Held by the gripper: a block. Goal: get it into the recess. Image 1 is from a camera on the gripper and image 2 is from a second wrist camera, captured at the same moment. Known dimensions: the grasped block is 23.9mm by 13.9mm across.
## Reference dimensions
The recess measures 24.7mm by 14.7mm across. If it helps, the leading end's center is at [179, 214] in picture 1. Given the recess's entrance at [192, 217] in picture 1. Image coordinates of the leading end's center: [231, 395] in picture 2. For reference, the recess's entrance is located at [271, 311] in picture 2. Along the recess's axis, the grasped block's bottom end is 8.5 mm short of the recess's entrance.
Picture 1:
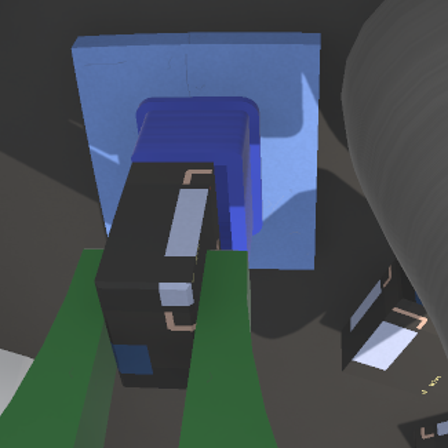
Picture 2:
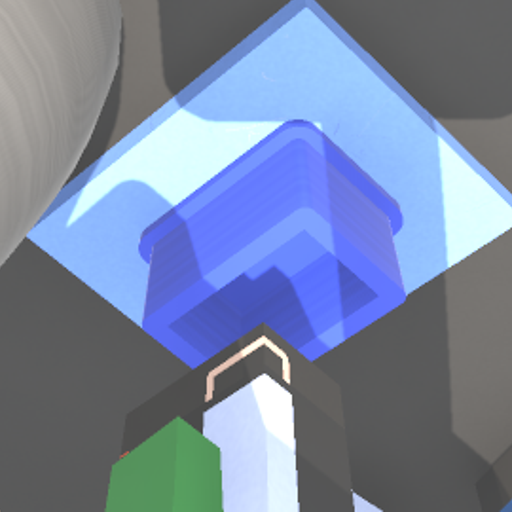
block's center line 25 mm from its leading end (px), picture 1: [157, 319]
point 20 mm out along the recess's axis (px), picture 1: [177, 291]
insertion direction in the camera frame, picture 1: [0.00, -0.71, 0.70]
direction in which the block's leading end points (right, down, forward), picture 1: [0.00, -0.71, 0.70]
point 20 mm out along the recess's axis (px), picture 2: [276, 450]
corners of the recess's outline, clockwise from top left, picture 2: [167, 326], [304, 229], [379, 296], [241, 385]
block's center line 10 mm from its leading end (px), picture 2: [229, 470]
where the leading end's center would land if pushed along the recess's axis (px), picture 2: [231, 341]
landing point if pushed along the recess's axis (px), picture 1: [186, 185]

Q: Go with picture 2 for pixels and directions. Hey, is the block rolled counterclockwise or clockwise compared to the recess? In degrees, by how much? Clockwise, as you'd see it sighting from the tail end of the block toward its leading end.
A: 0.0 degrees

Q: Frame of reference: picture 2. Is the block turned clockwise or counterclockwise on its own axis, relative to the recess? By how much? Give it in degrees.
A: 0.0 degrees

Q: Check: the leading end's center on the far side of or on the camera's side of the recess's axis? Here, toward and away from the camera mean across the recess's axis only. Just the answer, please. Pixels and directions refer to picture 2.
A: far side
